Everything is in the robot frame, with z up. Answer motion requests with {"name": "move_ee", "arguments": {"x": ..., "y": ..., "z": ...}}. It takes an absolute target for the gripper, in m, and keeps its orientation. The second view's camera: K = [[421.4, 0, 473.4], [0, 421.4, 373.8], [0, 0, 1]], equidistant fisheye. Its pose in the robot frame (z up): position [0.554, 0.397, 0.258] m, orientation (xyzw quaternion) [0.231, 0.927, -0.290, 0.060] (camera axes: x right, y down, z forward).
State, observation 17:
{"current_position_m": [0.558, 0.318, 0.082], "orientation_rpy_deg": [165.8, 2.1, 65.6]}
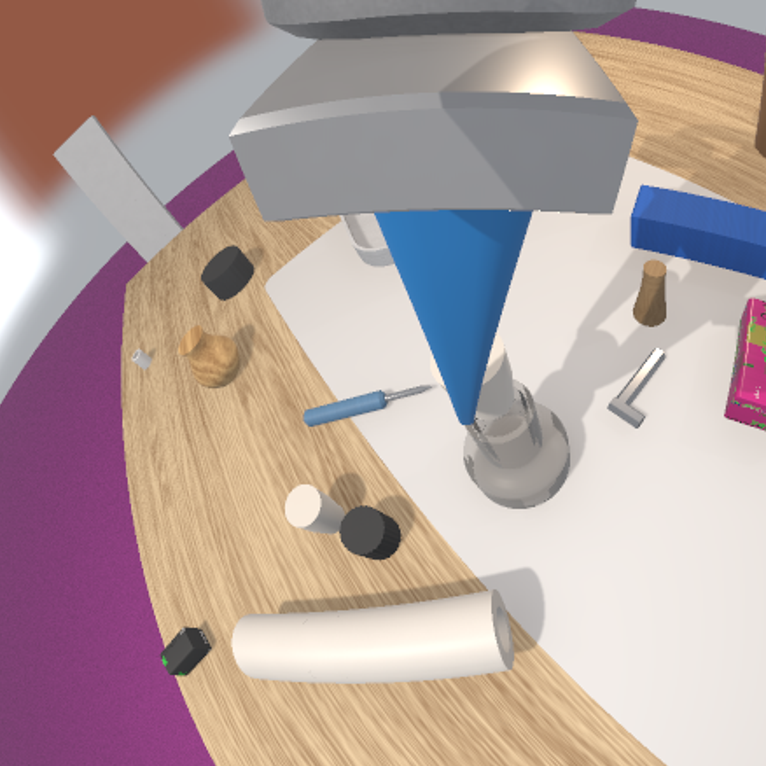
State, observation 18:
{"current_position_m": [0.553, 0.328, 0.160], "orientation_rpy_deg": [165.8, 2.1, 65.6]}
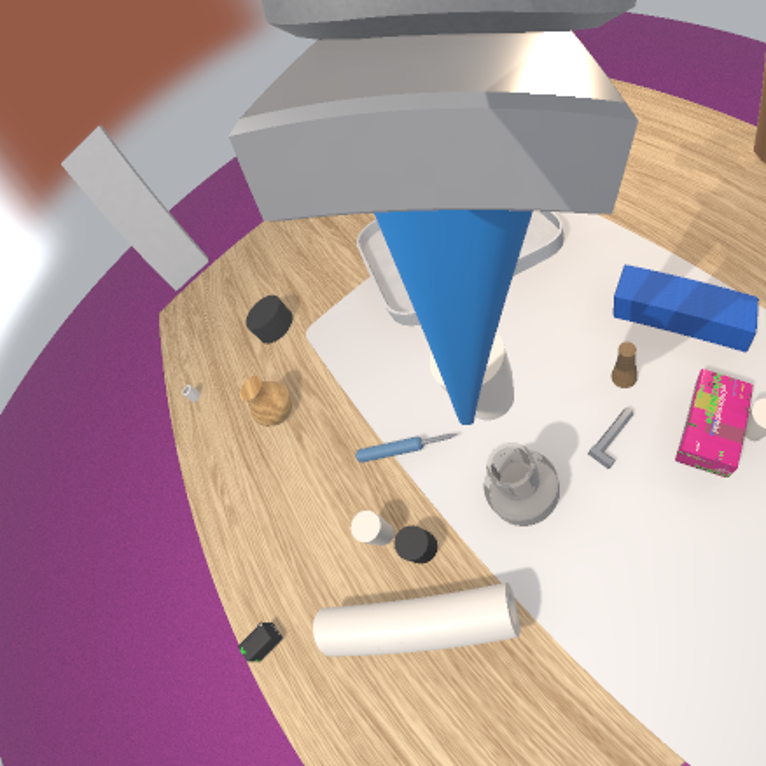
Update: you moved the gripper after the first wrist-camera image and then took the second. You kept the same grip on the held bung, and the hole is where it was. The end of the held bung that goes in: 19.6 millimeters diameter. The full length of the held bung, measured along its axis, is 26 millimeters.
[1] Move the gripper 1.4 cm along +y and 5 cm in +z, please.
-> {"name": "move_ee", "arguments": {"x": 0.553, "y": 0.342, "z": 0.210}}
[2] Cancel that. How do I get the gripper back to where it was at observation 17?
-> {"name": "move_ee", "arguments": {"x": 0.558, "y": 0.318, "z": 0.082}}
